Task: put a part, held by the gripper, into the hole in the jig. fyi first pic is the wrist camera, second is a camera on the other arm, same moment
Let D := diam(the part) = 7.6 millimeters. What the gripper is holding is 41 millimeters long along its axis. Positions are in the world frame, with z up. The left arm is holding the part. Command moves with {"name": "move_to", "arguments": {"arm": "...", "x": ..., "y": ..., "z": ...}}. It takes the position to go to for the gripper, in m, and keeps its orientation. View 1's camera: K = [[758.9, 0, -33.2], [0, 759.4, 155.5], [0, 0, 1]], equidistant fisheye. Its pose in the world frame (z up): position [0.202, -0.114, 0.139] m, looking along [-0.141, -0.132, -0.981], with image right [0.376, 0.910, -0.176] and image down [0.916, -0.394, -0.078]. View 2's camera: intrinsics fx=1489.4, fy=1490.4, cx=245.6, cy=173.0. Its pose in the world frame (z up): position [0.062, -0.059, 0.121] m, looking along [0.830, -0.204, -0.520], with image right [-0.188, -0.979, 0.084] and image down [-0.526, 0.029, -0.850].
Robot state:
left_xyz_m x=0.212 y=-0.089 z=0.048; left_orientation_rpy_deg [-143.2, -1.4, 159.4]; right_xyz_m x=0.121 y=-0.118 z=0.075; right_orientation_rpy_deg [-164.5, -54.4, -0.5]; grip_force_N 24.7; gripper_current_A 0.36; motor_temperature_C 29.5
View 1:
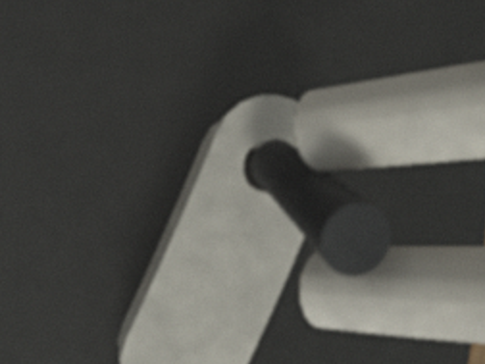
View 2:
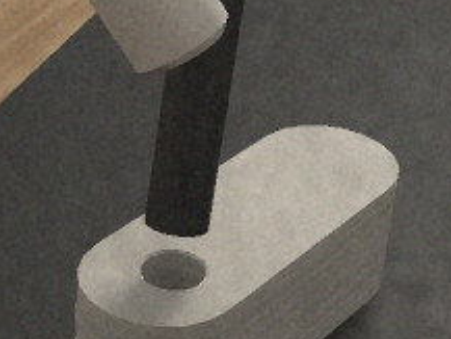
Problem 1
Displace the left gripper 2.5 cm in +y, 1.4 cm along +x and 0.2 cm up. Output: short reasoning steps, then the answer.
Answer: Now at x=0.212 y=-0.089 z=0.048
Move by x=0.014 y=0.025 z=0.002
x: 0.212 + 0.014 = 0.226
y: -0.089 + 0.025 = -0.064
z: 0.048 + 0.002 = 0.050
=> {"name": "move_to", "arguments": {"arm": "left", "x": 0.226, "y": -0.064, "z": 0.050}}
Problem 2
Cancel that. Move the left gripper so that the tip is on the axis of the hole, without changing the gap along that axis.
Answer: {"name": "move_to", "arguments": {"arm": "left", "x": 0.212, "y": -0.089, "z": 0.048}}
